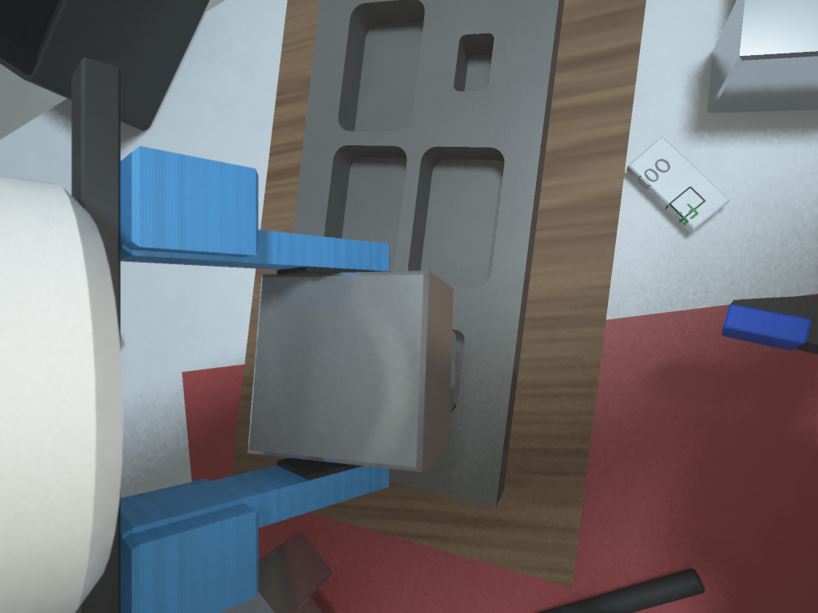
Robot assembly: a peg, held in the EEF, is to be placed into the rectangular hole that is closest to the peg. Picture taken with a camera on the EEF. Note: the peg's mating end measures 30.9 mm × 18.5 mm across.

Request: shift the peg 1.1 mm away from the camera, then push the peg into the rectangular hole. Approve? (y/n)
No. Swing the peg's rear end 5.3° down in the image and 2.7° away from the camera, pivoting on its tip. Roll it 6.8° clockwise, as seen from its rear end. Then make that move, and push it straight in.
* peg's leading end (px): (431, 369)
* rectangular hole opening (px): (436, 368)
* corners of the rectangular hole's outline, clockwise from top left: (417, 324), (465, 331), (455, 413), (407, 404)
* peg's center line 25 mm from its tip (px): (411, 368)
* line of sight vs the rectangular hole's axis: 16.8°
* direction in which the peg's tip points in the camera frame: [0.31, 0.13, 0.94]
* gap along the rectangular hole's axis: 10.1 mm
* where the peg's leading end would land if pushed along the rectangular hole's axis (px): (438, 367)
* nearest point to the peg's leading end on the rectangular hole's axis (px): (429, 370)
